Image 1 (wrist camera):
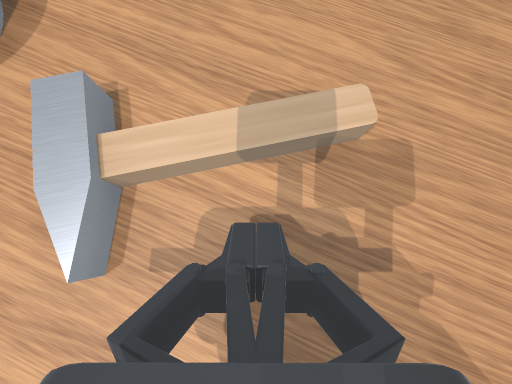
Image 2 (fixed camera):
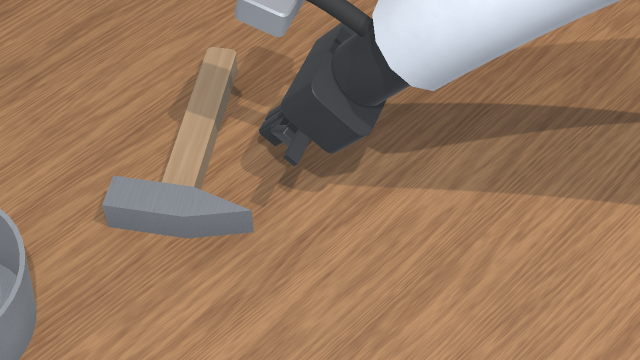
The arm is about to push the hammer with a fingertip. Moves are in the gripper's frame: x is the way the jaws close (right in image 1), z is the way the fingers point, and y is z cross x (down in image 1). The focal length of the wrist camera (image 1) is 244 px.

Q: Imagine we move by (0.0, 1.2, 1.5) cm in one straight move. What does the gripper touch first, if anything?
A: The table

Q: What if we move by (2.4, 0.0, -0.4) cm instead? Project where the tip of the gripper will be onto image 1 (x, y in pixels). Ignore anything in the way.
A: (304, 243)
